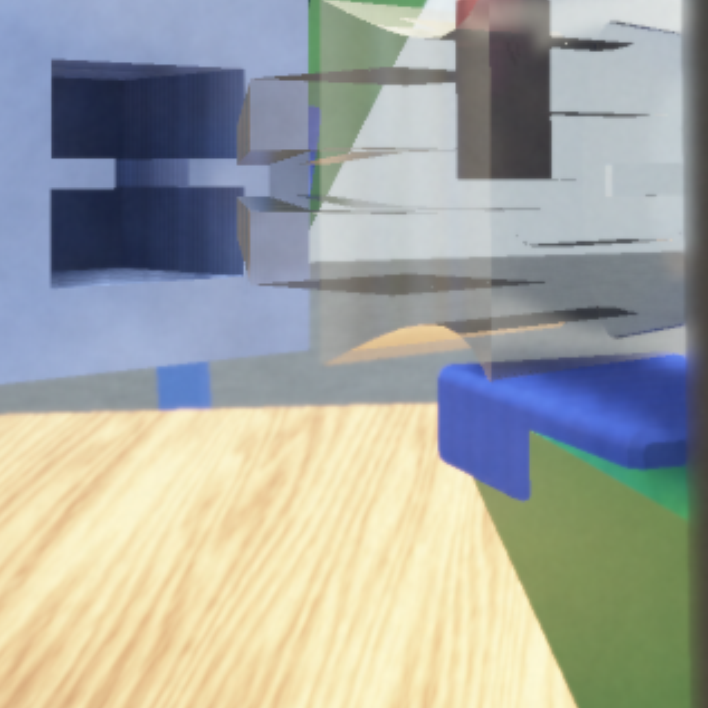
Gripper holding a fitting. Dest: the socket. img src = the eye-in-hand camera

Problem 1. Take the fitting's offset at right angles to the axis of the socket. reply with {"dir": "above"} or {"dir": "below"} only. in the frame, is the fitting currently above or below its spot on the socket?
{"dir": "below"}
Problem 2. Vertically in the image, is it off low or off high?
Low
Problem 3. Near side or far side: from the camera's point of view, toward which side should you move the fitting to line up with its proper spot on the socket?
Near side
